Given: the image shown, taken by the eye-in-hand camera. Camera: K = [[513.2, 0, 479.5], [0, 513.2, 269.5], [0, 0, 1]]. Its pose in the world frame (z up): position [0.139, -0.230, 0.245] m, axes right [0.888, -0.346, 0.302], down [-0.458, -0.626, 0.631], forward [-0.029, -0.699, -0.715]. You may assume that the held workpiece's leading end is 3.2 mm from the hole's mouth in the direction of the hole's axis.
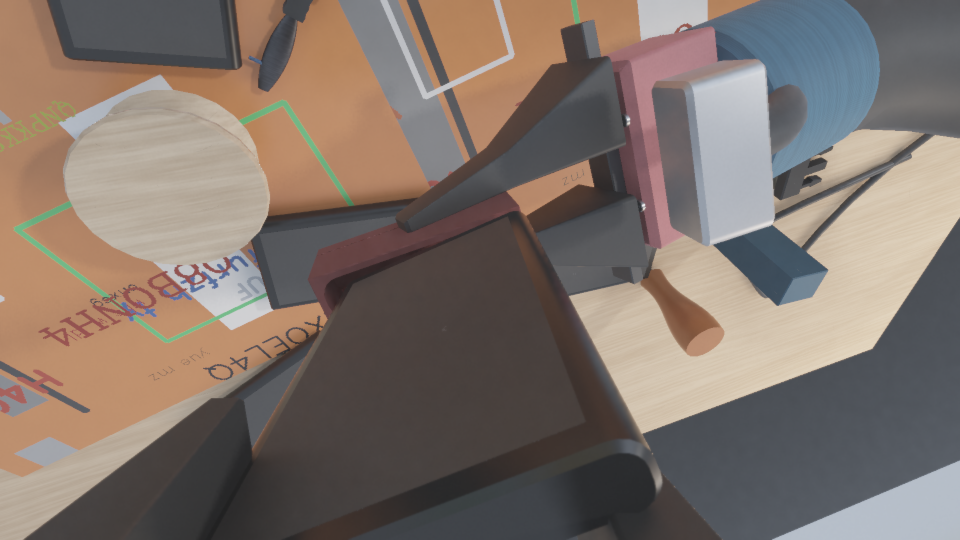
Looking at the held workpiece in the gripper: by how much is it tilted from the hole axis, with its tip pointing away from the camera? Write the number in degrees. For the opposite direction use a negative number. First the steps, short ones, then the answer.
If it were straight, the held workpiece would be seen about 22° from end-on
It's seen about 18° from end-on
Its back end leans 22 - 18 = 4° nearer to the camera, so its tip points further from the camera
So: +4
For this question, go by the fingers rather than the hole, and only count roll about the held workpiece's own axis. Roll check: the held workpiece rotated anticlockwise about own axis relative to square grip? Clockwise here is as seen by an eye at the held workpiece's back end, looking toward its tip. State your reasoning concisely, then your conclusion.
Across its tip, its midline runs from (352, 297) to (525, 222)
Square in the fingers, that would run from (341, 260) to (532, 260)
So it's rolled about 24° anticlockwise
So: Yes
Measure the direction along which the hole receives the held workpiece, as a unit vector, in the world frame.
[0.00, -0.35, -0.94]
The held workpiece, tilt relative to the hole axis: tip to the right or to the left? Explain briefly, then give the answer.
Tip at (437, 260)
50 mm back along its center line: (427, 331)
If it were straight, that would be at (456, 340)
The difference has a component of 26.5 px to the left
At about 4.52 px/mm, that's 26.5 / 4.52 = 5.9 mm
Its back end leans asin(5.9 / 50) = 7° that way, so its tip points to the right
So: Right
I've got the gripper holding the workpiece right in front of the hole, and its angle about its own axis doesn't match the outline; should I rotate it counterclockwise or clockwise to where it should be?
Rotate it 6° clockwise.
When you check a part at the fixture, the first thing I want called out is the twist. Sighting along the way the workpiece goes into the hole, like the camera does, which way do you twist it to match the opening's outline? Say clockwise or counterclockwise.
clockwise
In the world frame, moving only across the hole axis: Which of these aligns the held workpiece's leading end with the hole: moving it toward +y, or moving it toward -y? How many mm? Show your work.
Move to the right ≈ -4.5 mm, along [0.96, -0.28, 0.10]
Move further from the camera ≈ 3.1 mm, along [-0.29, -0.90, 0.33]
y: -4.5 × -0.28 + 3.1 × -0.9 = -1.5 mm
So: -y, 1.5 mm
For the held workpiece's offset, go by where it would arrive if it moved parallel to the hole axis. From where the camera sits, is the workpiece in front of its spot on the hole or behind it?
in front
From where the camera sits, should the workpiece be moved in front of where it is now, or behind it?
behind
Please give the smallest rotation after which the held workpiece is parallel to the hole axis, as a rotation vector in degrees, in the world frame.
[6, 5, -2]
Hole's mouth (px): (424, 268)
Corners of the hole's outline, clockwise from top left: (318, 284), (514, 215), (525, 254), (336, 321)
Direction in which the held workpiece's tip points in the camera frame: [-0.04, -0.33, 0.94]
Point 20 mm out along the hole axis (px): (428, 295)
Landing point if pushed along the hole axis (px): (436, 257)
